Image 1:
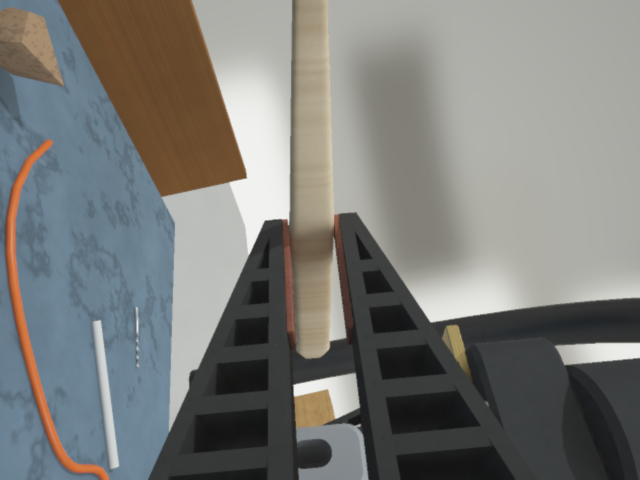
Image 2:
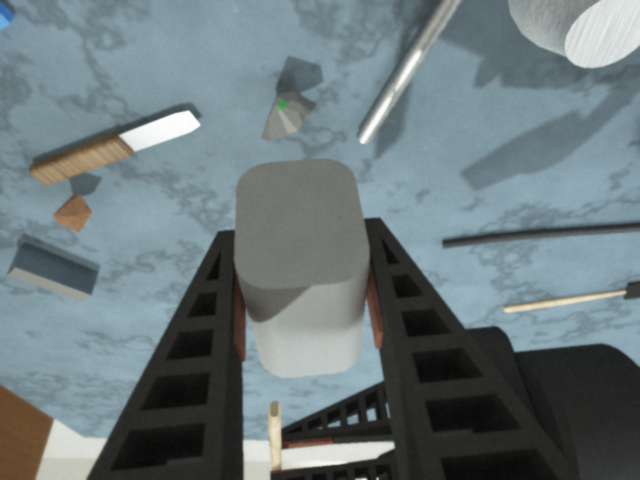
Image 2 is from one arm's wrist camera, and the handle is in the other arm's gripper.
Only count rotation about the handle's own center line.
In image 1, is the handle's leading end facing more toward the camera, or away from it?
away

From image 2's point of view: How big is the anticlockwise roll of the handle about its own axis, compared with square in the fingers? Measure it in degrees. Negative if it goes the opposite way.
-2

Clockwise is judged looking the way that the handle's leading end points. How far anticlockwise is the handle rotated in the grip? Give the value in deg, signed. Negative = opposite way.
2
